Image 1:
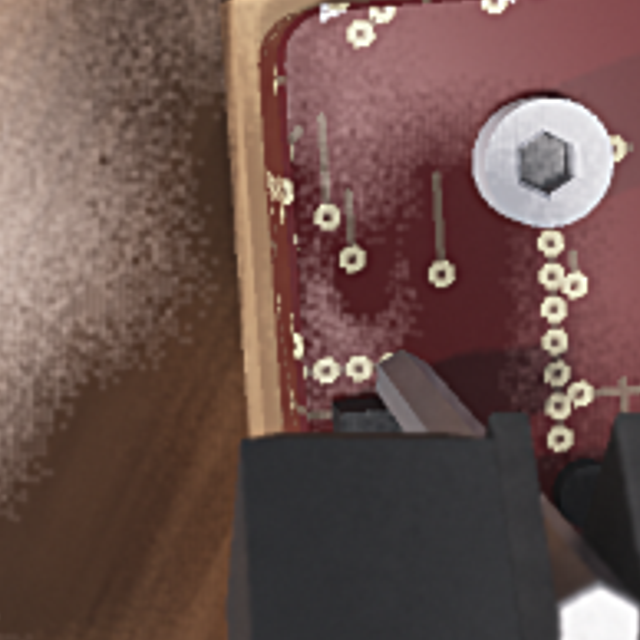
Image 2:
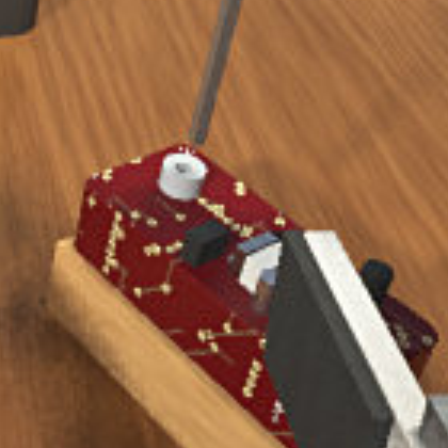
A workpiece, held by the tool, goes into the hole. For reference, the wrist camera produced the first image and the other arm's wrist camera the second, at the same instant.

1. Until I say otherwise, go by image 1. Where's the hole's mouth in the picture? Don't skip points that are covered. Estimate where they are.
[549, 163]

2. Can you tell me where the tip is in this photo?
[401, 376]

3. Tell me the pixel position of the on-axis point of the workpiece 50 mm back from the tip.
[535, 550]

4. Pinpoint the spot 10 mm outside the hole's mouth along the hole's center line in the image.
[579, 169]

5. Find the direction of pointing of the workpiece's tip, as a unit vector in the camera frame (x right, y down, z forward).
[0.02, -0.18, 0.98]

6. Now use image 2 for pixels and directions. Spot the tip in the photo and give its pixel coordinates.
[196, 141]

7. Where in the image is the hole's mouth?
[184, 166]

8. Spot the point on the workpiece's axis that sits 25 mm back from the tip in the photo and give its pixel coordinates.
[225, 23]

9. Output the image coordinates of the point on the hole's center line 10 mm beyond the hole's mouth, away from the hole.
[194, 126]

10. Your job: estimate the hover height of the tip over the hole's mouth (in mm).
18.1 mm

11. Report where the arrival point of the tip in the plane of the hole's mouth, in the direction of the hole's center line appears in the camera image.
[176, 217]

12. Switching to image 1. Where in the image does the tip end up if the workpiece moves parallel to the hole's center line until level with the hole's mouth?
[365, 343]

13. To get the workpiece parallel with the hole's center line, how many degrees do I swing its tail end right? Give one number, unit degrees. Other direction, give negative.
1

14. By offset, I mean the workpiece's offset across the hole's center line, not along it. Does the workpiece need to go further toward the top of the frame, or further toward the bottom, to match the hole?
Further toward the top

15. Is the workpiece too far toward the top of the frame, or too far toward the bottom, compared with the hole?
Too far toward the bottom

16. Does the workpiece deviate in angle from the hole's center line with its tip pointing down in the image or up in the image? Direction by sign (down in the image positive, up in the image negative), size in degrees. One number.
-1

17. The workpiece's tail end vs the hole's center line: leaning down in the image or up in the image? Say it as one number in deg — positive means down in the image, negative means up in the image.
1

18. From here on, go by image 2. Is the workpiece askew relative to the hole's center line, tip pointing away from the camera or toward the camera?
Away

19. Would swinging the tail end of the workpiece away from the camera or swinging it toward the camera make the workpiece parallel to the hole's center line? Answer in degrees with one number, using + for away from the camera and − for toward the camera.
2
